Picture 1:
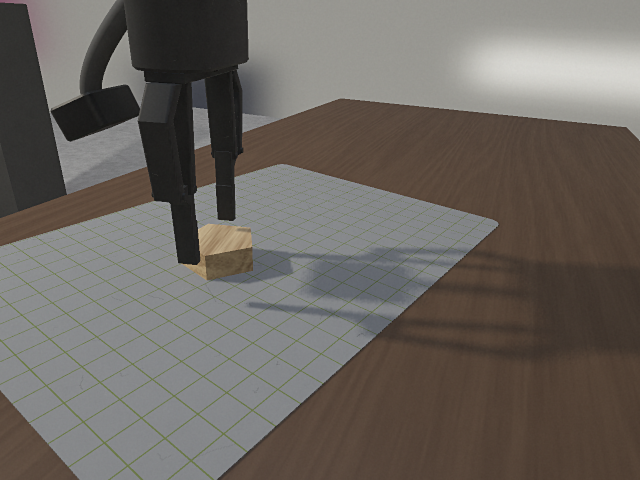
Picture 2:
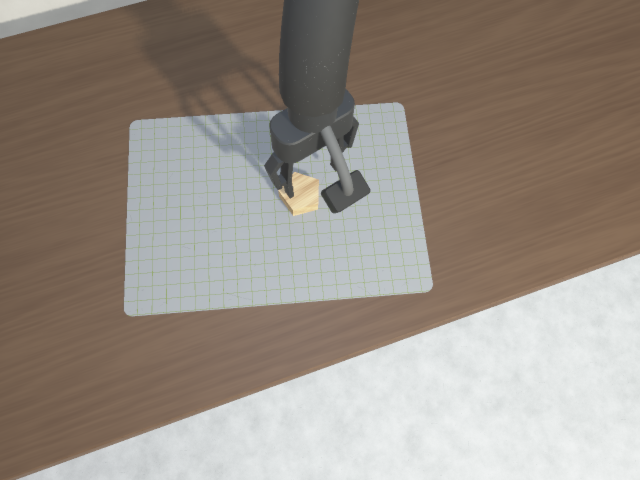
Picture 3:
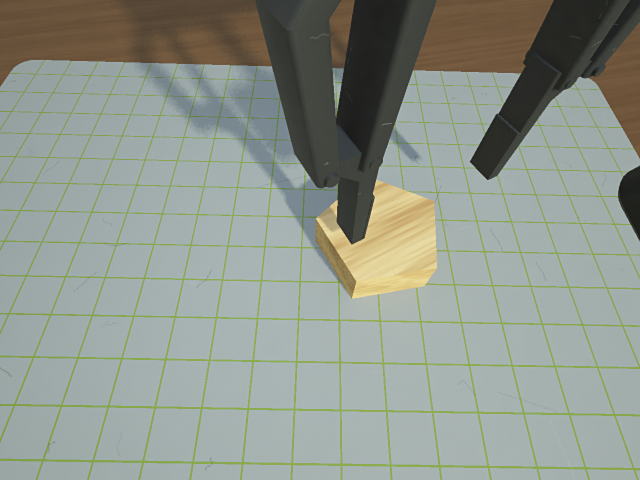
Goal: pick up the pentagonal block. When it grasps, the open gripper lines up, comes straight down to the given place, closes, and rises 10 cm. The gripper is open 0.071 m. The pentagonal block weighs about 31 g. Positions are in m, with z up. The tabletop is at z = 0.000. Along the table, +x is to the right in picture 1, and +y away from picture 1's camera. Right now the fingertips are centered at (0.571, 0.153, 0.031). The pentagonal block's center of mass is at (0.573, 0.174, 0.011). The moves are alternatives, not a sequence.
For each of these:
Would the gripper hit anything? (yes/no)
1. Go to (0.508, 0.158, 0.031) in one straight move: no
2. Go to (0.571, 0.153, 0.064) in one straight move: no
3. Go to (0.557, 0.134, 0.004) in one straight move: yes
